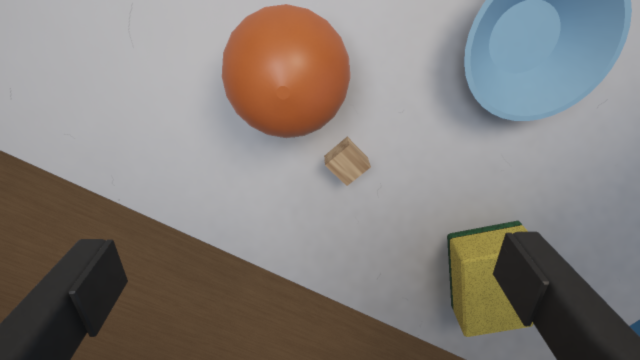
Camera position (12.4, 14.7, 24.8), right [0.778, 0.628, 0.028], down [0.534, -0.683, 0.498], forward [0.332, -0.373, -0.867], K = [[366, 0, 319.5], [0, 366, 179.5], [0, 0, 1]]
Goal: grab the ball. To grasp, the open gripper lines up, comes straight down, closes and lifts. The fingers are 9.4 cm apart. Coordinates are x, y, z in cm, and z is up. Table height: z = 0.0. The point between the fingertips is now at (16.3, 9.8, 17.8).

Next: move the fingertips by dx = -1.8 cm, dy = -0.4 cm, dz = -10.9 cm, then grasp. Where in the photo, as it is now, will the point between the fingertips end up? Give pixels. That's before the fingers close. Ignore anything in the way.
(276, 96)

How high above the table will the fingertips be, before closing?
6.9 cm

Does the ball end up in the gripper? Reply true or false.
false

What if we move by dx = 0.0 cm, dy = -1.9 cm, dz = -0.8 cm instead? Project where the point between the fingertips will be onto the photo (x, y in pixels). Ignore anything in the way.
(270, 278)

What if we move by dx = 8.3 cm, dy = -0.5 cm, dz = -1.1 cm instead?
(487, 353)

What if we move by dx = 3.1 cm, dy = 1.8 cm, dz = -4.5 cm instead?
(407, 182)

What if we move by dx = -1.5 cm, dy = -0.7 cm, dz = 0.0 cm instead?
(246, 247)
